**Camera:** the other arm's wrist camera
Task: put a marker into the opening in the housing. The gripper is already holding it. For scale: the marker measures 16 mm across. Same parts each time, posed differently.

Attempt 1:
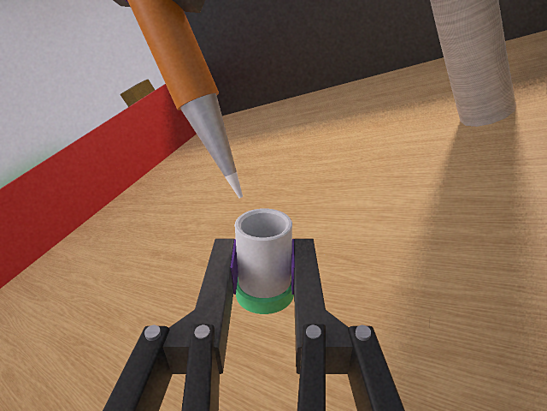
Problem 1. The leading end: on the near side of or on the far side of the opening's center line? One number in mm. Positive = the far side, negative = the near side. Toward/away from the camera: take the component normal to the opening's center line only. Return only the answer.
5
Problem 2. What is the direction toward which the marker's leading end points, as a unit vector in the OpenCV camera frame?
[0.38, 0.90, 0.18]

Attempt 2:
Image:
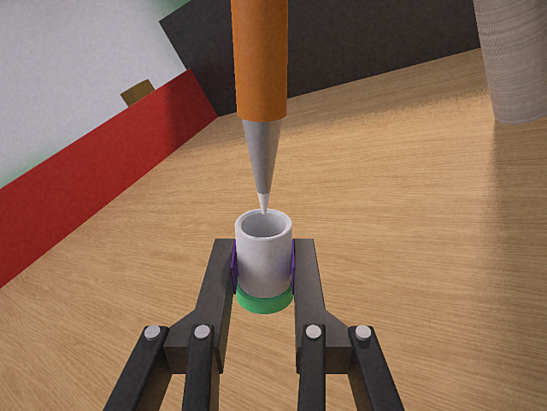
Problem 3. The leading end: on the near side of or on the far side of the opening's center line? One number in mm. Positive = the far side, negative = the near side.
0
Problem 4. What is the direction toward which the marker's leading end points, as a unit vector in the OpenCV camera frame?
[-0.01, 0.85, 0.52]

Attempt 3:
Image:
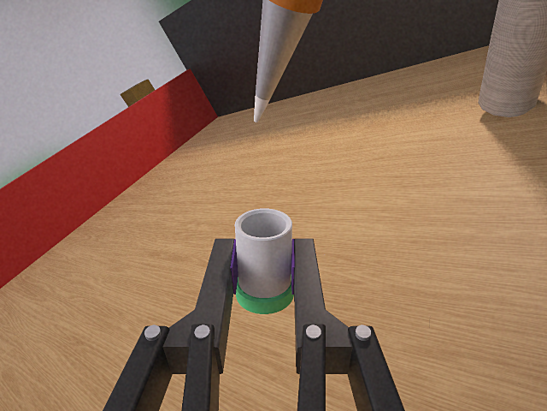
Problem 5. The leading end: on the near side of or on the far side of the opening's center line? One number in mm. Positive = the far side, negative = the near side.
-2
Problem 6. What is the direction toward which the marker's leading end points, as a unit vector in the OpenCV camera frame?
[-0.28, 0.66, 0.70]

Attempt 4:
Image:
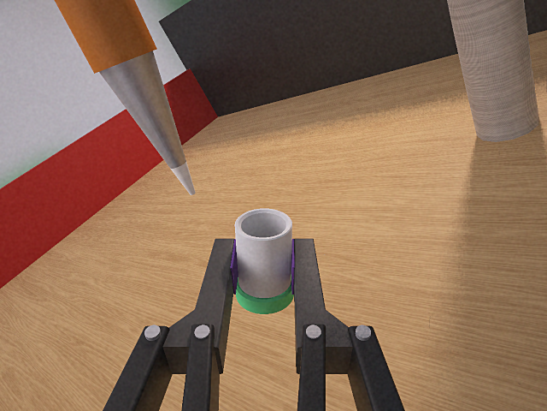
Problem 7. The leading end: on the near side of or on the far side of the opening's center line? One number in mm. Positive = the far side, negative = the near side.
-23
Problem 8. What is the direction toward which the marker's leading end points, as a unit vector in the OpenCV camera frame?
[0.33, 0.83, 0.44]

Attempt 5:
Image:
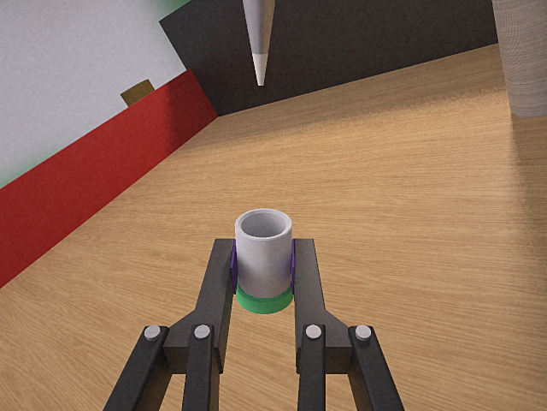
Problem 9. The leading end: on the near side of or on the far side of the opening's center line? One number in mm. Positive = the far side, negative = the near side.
0
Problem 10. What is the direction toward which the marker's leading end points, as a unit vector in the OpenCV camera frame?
[-0.01, 0.85, 0.52]

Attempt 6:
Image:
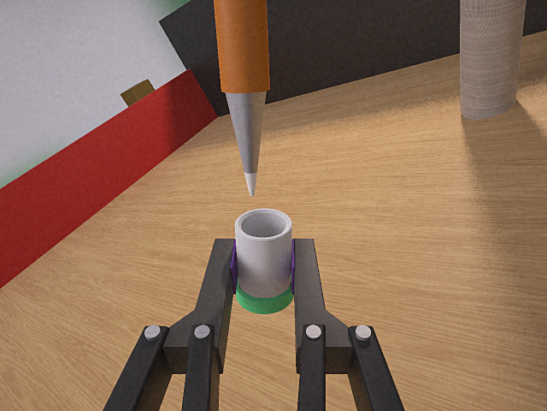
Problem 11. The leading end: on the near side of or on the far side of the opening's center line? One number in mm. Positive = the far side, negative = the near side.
3
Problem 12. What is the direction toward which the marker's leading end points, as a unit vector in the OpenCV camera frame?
[0.02, 0.91, 0.41]

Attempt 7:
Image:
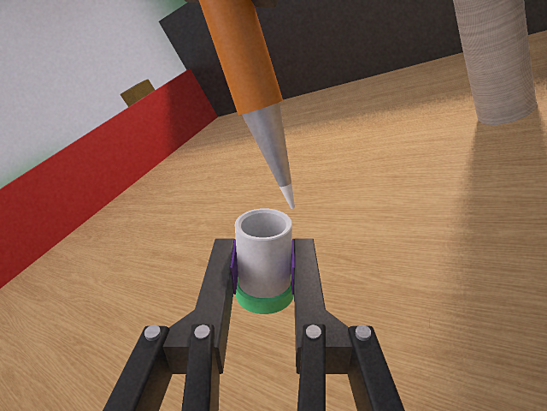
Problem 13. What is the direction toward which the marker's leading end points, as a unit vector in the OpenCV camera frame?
[0.30, 0.90, 0.31]
